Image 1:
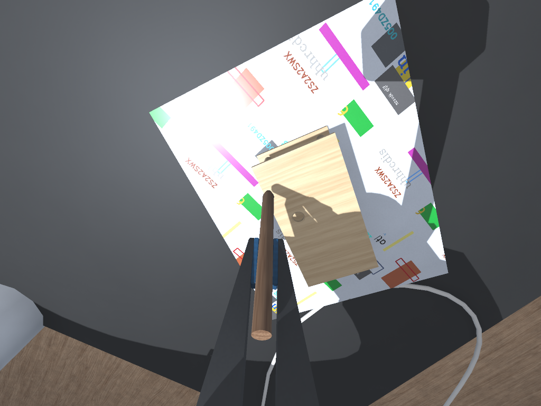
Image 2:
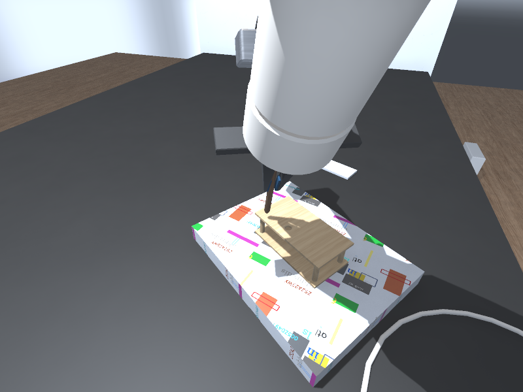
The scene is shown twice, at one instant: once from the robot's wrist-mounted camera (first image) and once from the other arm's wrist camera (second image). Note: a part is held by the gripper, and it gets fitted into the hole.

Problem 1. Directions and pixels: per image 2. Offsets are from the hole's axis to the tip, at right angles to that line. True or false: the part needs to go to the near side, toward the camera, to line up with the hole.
True
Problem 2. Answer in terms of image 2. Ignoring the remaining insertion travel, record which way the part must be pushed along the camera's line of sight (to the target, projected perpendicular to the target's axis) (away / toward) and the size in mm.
Toward, 11.3 mm
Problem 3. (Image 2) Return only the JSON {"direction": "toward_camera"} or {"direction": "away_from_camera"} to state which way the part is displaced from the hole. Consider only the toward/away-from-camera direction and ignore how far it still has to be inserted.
{"direction": "away_from_camera"}
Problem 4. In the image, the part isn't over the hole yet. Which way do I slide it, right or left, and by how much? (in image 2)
Right, 20.6 mm
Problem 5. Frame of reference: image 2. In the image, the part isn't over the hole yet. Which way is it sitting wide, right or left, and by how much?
Left, 20.6 mm
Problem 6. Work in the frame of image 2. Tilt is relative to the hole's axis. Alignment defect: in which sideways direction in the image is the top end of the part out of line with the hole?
Right
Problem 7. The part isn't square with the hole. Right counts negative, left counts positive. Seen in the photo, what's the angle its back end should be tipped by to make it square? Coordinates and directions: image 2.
6°
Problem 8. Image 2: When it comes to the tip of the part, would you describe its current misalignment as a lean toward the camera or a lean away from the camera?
Away
